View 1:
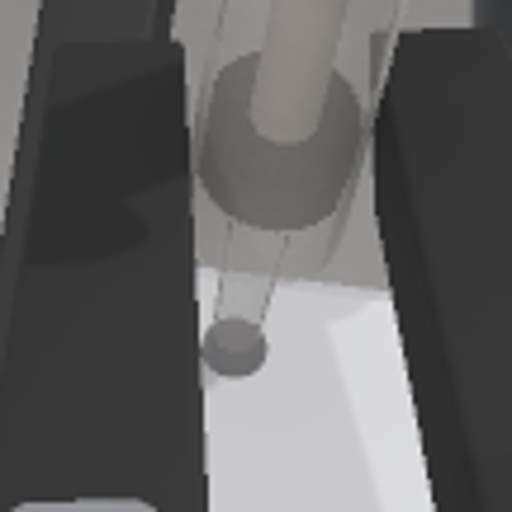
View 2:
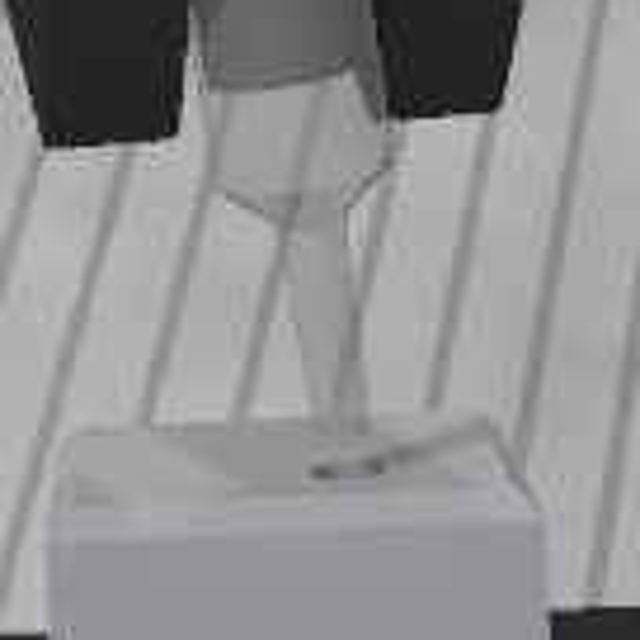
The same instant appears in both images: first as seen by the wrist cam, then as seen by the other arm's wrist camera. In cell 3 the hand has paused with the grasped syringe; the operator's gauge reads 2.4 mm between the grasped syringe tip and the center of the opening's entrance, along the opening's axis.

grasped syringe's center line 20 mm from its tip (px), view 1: [268, 185]
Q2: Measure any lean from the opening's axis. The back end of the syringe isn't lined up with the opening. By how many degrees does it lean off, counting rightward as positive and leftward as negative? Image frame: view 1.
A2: +7°
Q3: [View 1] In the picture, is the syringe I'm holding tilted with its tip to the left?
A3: Yes
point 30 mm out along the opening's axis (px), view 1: [228, 136]
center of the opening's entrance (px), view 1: [234, 347]
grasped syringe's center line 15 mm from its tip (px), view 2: [307, 196]
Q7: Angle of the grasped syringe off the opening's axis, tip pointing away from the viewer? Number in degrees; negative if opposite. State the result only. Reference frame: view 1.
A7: -2
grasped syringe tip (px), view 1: [235, 331]
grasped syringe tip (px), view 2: [344, 434]
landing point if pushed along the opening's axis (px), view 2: [345, 472]
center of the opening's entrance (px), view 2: [347, 471]
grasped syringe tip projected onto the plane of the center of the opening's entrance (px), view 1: [236, 346]
